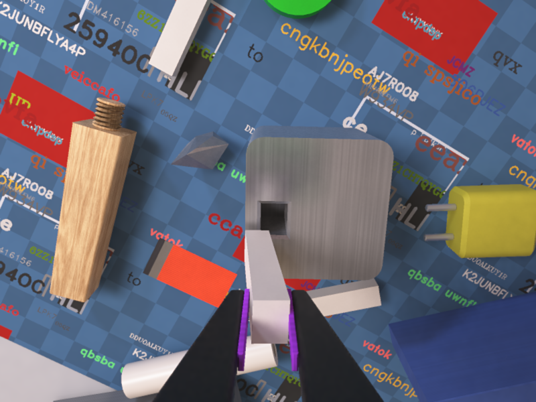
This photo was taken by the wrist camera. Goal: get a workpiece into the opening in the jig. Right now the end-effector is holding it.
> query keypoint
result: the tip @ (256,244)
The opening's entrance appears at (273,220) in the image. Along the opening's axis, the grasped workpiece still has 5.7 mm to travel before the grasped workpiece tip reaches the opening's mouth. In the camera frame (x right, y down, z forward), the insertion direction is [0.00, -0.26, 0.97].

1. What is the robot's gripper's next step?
Swing the workpiece's rear end 5 degrees left and 3 degrees farther from the camera, pivoting on its tip. Move the workpiece 8.2 mm right and 10.6 mm closer to the camera. Then push it straight in.
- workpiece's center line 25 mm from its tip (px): (259,262)
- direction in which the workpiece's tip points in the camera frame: [-0.08, -0.20, 0.98]
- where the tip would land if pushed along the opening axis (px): (256,240)
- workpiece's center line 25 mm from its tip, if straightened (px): (254,265)
